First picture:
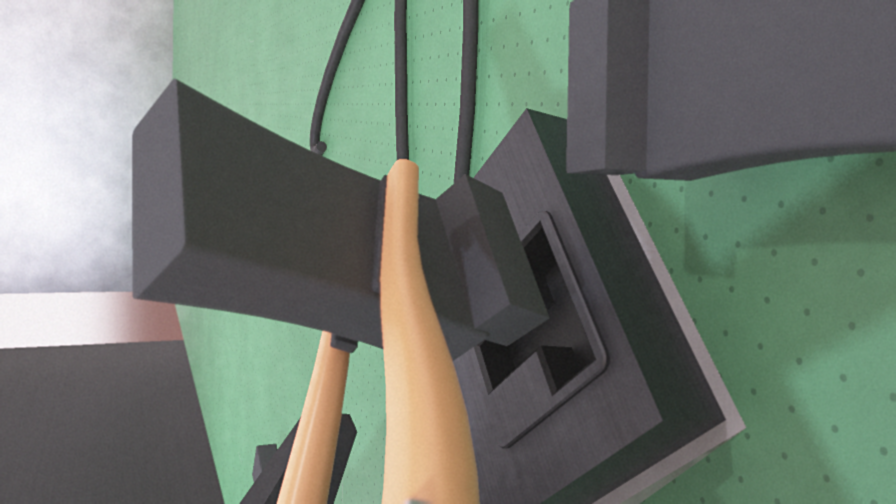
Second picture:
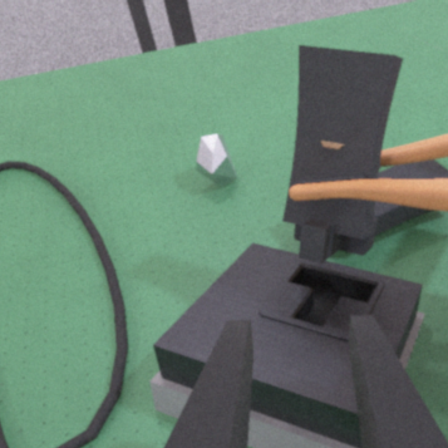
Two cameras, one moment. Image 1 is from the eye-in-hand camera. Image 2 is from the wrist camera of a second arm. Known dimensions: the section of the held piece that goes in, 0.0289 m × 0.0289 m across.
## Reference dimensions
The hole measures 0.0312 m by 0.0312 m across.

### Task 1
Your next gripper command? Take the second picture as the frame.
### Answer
Swing the held piece's rear end 5 degrees left and 15 degrees to the near side, pivoting on its tip. Shift the held piece 8 mm to the near side. Then push it straight in.
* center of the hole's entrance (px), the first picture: (520, 330)
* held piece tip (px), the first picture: (474, 293)
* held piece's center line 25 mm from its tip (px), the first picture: (378, 260)
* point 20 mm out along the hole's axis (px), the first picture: (439, 324)
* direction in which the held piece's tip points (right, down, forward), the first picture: [0.68, 0.27, 0.68]
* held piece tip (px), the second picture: (324, 250)
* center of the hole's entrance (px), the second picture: (324, 295)
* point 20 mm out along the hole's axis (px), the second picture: (325, 250)
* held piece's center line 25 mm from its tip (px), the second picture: (333, 181)
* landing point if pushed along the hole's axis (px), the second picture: (323, 283)
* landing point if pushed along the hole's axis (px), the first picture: (534, 299)
